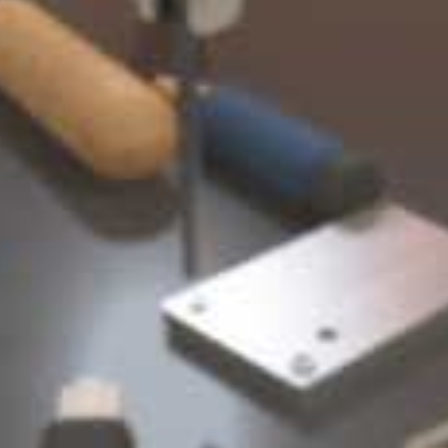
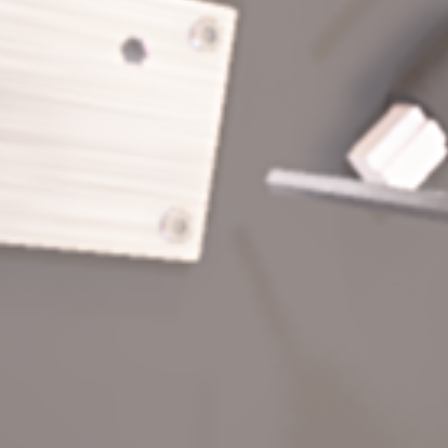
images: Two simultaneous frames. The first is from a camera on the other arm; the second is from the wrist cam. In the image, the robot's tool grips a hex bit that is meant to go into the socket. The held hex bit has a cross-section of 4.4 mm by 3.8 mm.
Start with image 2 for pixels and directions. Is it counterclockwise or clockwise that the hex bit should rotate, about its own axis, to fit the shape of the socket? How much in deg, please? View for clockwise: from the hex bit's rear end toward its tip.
Unclear from this view: somewhere between 18° clockwise and 13° counterclockwise. A closer look or another angle would help.
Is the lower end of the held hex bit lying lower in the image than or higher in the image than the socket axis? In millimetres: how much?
19.5 mm lower
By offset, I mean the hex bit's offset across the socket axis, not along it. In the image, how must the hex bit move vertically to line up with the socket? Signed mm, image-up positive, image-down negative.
+19.5 mm
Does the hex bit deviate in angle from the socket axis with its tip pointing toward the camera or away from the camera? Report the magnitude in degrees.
0°
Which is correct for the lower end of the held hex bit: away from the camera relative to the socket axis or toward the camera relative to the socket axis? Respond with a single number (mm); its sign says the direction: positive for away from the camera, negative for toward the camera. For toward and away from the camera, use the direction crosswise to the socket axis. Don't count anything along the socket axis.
20.2
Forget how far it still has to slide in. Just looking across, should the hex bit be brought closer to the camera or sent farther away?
closer
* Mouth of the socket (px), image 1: [326, 334]
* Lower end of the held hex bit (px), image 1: [193, 274]
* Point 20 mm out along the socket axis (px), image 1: [328, 254]
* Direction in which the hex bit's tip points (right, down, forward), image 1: [-0.03, 0.74, 0.67]
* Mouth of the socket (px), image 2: [135, 50]
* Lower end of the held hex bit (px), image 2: [277, 180]
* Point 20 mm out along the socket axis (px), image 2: [190, 51]
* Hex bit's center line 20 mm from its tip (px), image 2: [343, 191]
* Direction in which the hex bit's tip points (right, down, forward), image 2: [-0.59, -0.03, 0.81]
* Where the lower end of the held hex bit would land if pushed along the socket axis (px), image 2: [229, 173]
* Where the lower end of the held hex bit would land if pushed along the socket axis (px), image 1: [196, 339]
